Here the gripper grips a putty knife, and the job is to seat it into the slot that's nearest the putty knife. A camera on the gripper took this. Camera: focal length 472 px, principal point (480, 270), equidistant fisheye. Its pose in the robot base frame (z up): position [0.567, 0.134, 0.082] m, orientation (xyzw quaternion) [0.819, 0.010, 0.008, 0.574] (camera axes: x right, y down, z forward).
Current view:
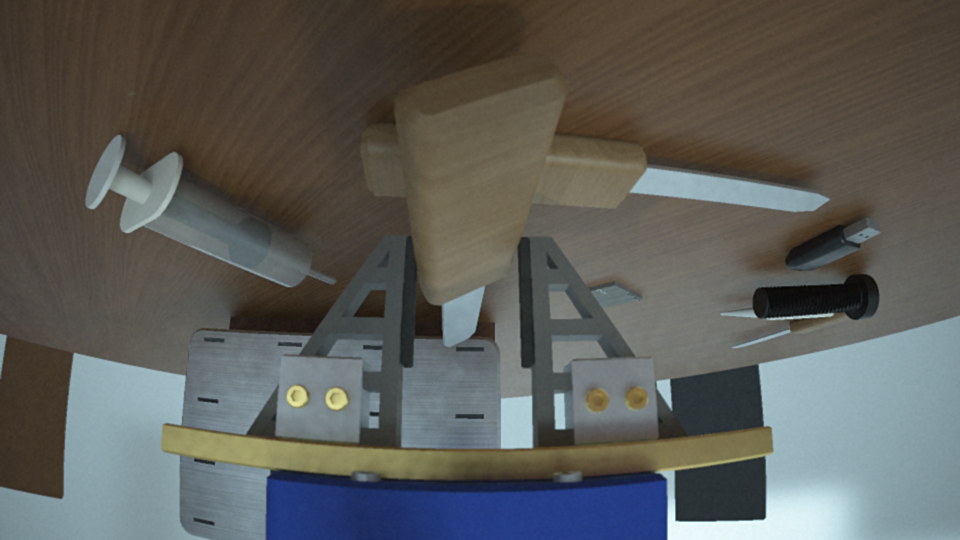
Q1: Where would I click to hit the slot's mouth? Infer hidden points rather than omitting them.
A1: (469, 349)

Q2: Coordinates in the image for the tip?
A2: (458, 342)

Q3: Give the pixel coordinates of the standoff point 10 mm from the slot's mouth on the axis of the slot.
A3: (469, 345)

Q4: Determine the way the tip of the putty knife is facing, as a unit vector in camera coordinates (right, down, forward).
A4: [-0.06, 0.37, 0.93]

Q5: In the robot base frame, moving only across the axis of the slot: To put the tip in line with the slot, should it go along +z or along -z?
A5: -z

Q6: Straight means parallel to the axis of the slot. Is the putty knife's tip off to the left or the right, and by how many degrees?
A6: The left, 2°

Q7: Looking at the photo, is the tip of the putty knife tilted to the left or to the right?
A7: To the left.

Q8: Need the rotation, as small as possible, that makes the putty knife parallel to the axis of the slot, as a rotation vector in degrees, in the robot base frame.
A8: [2, 0, 2]

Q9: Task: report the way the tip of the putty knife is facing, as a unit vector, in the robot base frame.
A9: [-0.04, -1.00, 0.03]

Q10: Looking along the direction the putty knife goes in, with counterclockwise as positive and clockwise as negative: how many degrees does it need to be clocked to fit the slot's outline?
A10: -26°

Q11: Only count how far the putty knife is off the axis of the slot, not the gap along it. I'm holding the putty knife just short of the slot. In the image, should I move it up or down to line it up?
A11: up

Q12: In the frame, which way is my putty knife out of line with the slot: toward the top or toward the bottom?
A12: bottom

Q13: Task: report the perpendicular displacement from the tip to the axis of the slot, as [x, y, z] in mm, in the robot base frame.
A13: [4.5, 0.0, -5.8]

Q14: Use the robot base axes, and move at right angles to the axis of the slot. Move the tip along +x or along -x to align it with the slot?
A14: +x

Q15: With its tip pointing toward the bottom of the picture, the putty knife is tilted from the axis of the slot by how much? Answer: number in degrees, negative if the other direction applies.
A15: 2

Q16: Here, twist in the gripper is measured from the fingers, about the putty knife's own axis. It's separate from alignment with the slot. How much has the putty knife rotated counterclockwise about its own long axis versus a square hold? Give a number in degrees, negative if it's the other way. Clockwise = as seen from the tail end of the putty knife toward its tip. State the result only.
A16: 26

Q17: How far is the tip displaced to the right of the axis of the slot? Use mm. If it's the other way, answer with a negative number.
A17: -4.5

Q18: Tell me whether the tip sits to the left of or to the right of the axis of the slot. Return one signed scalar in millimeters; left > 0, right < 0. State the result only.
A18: 4.5
